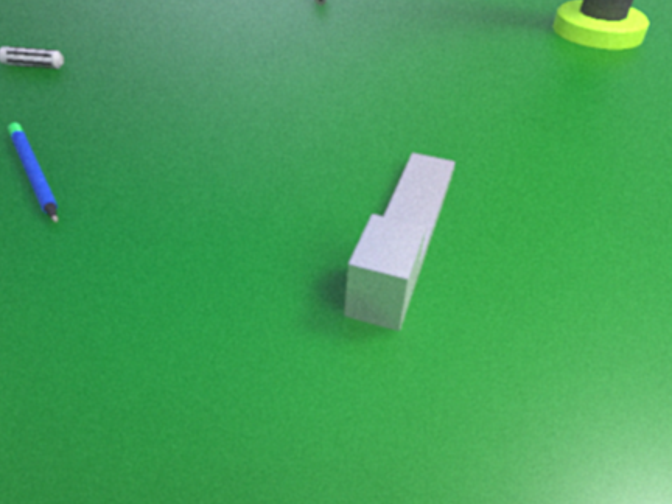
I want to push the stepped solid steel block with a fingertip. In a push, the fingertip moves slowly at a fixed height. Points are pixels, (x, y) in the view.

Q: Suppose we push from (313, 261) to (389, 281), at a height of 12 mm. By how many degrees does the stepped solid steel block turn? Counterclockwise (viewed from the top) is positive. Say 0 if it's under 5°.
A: 16
